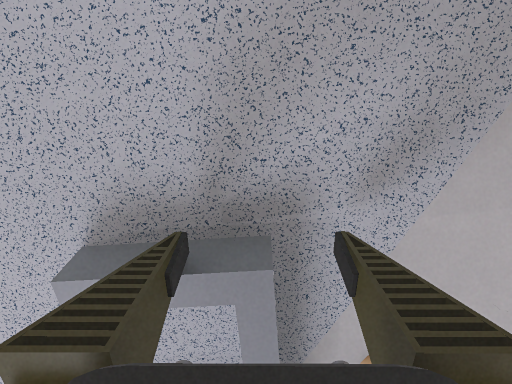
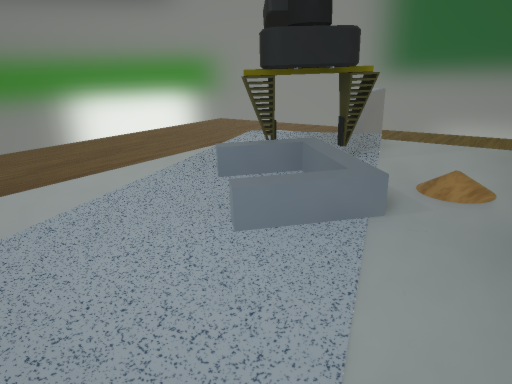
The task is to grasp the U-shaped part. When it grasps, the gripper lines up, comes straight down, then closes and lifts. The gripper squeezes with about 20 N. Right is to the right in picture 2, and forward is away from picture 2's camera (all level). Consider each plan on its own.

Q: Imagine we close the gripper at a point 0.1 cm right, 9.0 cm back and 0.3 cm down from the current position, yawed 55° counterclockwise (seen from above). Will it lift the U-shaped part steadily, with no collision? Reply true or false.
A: false

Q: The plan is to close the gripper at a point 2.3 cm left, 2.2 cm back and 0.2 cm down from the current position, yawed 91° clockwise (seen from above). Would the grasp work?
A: Yes

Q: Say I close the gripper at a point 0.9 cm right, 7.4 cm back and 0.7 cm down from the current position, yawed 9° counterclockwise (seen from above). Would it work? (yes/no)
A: yes

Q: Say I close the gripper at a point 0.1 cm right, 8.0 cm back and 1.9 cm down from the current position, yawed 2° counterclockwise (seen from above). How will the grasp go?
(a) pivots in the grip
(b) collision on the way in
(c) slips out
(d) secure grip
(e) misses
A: b

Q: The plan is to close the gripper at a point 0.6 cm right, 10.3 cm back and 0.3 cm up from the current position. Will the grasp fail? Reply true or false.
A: false

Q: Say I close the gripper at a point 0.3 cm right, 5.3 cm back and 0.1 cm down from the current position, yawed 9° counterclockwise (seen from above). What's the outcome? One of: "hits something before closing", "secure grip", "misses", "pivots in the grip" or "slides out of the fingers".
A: secure grip

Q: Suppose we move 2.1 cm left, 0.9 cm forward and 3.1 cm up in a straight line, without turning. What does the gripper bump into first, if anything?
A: Nothing

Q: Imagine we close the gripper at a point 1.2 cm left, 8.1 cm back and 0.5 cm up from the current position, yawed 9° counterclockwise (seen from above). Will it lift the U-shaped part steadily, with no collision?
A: Yes.

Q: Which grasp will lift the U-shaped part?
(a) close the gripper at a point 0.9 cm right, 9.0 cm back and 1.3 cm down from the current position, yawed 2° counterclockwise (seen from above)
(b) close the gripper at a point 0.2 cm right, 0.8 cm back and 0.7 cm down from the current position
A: (a)
